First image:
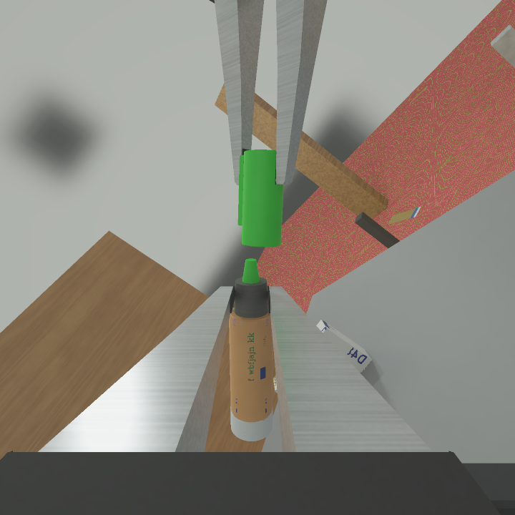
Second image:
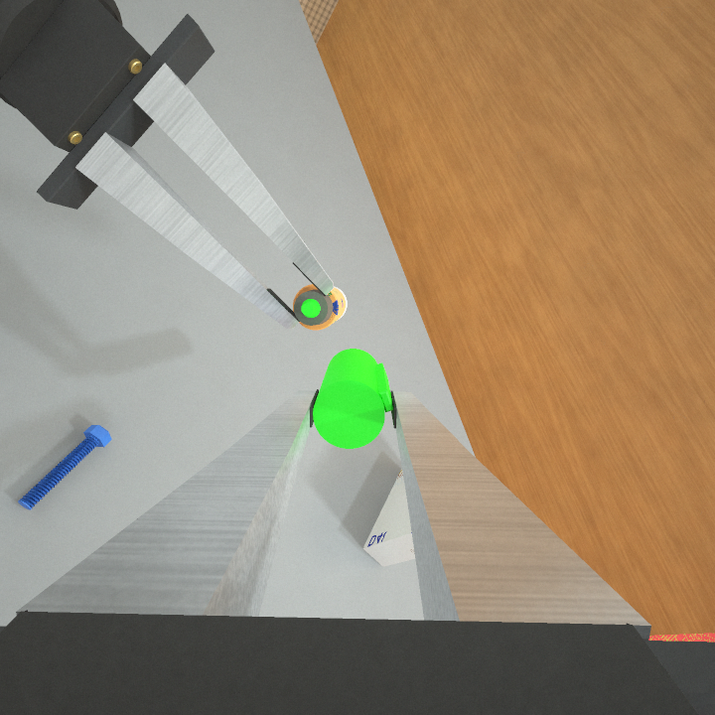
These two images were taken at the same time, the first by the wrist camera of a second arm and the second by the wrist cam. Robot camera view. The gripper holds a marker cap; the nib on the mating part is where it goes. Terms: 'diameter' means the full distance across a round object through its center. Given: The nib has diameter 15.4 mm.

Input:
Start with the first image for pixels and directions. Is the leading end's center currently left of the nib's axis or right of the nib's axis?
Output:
Right

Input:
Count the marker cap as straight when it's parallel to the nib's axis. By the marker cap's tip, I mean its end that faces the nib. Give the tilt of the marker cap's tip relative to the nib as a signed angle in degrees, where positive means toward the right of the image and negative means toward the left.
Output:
-2°

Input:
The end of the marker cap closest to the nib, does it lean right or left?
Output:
It leans left.

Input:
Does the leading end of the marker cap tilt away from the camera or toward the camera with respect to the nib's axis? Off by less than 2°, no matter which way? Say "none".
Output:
Toward

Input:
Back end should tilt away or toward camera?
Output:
toward

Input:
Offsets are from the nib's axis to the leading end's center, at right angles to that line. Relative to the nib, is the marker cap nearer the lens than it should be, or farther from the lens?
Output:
Farther
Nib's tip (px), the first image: [250, 259]
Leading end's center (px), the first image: [261, 244]
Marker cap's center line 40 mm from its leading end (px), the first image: [264, 165]
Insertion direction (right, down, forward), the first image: [0.00, 0.97, 0.23]
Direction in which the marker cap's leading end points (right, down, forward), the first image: [-0.03, 0.98, 0.17]
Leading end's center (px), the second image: [353, 374]
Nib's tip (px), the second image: [307, 309]
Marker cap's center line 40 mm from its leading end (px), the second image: [349, 408]
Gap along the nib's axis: 0.9 mm
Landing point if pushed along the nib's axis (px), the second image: [353, 374]
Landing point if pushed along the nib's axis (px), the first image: [261, 246]
